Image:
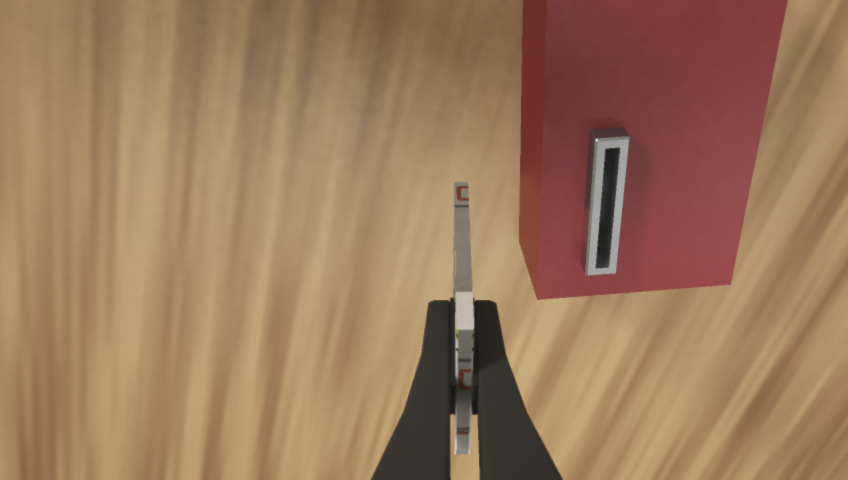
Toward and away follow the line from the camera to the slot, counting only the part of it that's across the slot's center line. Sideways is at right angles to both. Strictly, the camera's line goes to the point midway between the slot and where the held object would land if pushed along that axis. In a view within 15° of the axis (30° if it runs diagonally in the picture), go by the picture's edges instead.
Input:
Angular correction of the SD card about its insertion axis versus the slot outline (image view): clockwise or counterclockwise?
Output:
counterclockwise

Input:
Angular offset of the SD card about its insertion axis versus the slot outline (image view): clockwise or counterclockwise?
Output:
clockwise

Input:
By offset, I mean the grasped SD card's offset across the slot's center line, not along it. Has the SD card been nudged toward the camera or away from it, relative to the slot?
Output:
Toward it

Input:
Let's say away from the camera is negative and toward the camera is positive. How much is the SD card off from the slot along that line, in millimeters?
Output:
+11.2 mm

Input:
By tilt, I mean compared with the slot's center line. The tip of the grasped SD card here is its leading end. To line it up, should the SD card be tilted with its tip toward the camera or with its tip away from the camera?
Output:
Tilt it 3° with its tip away from the camera.

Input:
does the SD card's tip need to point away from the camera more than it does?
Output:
yes

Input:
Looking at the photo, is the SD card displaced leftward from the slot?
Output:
Yes

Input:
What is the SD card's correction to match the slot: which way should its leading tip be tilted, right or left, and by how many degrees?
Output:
Left, 6 degrees

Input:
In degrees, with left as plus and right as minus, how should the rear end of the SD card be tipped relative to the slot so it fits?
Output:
-6°
